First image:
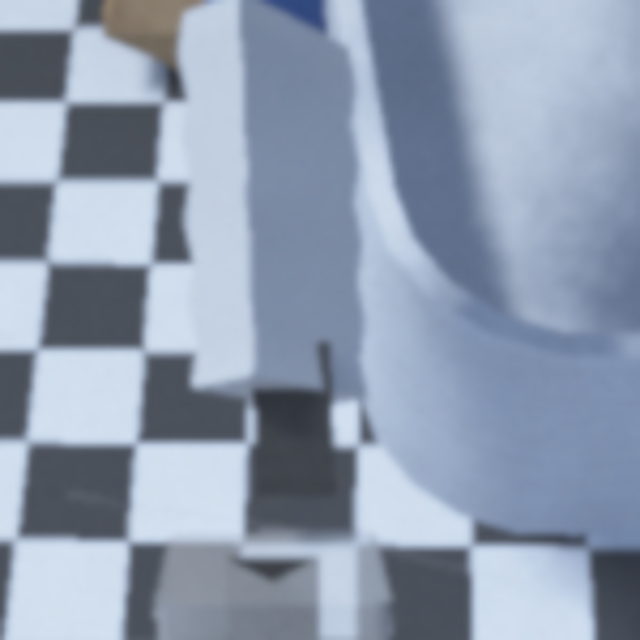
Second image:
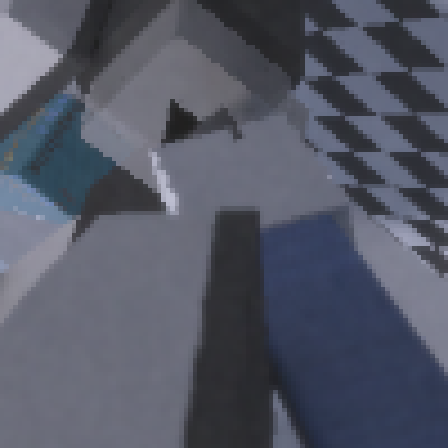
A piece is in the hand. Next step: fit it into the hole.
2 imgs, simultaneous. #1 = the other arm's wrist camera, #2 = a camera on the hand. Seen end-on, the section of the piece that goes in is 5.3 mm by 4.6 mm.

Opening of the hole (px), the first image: (272, 565)
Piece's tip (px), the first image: (287, 499)
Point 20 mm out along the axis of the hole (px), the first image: (269, 224)
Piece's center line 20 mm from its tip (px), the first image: (274, 176)
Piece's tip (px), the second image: (211, 135)
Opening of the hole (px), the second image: (183, 128)
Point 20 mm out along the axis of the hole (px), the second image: (166, 267)
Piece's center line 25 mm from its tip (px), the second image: (268, 231)
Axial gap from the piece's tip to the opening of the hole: 3.4 mm
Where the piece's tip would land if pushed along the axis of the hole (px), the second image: (213, 114)
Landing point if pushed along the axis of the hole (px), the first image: (287, 550)
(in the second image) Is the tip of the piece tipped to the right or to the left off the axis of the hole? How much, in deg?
11° left
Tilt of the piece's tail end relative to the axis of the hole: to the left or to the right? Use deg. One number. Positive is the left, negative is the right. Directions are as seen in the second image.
-11
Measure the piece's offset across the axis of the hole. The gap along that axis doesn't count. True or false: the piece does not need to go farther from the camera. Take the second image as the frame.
False
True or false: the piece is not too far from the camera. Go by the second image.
True
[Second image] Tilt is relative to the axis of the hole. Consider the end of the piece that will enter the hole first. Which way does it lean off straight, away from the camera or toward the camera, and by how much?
Away from the camera, 19°
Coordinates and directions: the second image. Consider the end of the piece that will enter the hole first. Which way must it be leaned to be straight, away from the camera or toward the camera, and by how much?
Toward the camera, 19°
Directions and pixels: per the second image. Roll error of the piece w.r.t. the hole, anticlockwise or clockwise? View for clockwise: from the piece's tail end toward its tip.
Clockwise
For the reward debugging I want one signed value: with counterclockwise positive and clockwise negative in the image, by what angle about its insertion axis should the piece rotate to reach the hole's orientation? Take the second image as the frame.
38°
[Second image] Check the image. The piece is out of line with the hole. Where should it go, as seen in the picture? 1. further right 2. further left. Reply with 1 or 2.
2
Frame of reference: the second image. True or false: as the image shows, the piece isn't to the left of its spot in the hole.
True
